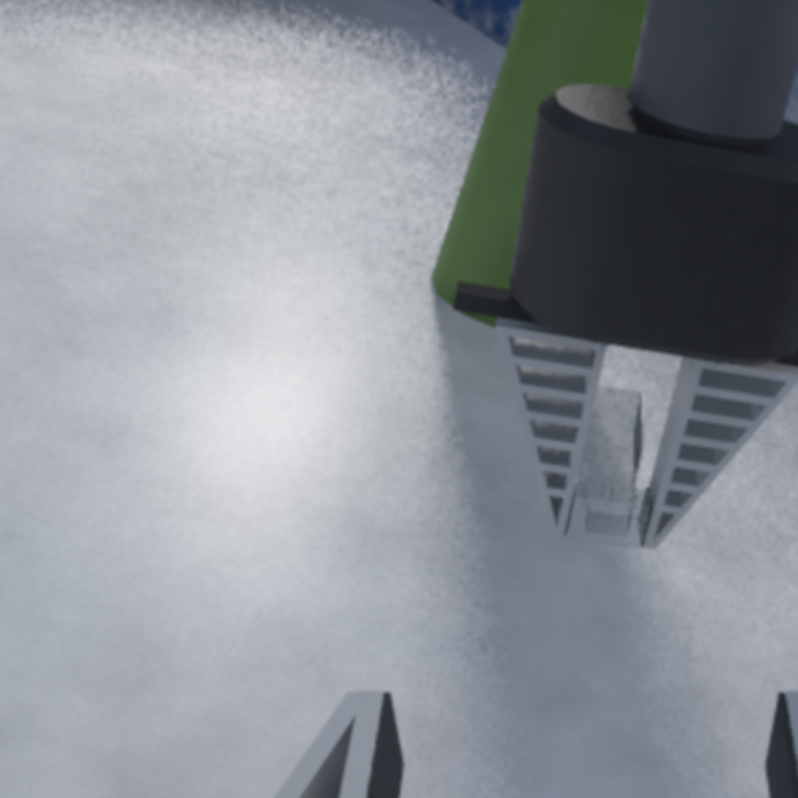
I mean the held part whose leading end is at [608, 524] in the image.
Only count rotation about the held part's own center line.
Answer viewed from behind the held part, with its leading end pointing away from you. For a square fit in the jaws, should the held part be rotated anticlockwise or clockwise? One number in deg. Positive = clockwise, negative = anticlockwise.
-3

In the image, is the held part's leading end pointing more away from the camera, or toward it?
toward

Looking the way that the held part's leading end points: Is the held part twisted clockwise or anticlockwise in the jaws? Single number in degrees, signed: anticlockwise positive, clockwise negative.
-3
